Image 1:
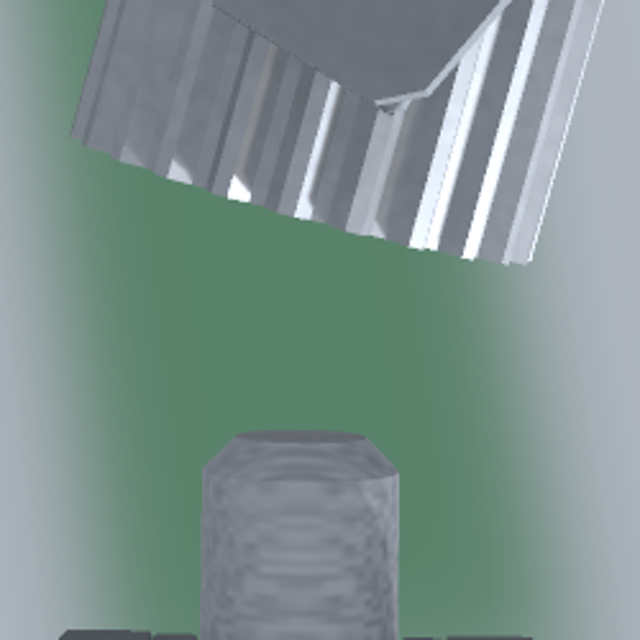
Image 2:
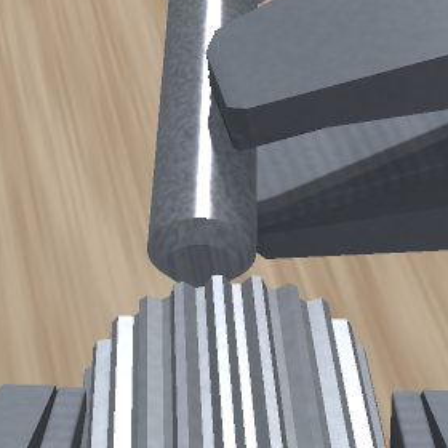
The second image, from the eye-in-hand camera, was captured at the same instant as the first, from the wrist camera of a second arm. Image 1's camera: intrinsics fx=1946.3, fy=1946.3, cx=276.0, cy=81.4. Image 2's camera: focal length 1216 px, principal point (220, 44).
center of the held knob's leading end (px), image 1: (300, 195)
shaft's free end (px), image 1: (301, 436)
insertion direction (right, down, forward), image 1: [-0.01, 1.00, -0.08]
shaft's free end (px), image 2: (201, 266)
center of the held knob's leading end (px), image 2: (226, 387)
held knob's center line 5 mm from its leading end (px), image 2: (230, 439)
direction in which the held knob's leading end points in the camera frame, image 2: [-0.05, -0.47, 0.88]
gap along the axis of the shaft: 11 mm
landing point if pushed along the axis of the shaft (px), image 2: (229, 267)
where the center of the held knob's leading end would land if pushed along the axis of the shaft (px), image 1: (296, 441)
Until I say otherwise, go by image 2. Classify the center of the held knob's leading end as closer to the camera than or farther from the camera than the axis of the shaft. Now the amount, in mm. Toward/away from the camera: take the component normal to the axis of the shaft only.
0 mm
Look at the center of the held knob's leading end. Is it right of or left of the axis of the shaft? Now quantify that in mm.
right, 2 mm
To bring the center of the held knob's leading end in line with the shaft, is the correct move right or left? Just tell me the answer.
left
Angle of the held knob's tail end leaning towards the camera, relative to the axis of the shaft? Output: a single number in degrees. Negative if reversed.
15
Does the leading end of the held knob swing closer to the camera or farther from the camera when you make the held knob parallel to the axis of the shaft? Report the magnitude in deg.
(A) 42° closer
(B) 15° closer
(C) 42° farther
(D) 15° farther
B
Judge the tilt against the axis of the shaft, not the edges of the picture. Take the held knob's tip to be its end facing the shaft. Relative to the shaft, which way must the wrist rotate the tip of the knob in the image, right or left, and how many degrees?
Right, 4 degrees
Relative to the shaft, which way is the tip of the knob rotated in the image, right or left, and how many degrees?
Left, 4 degrees
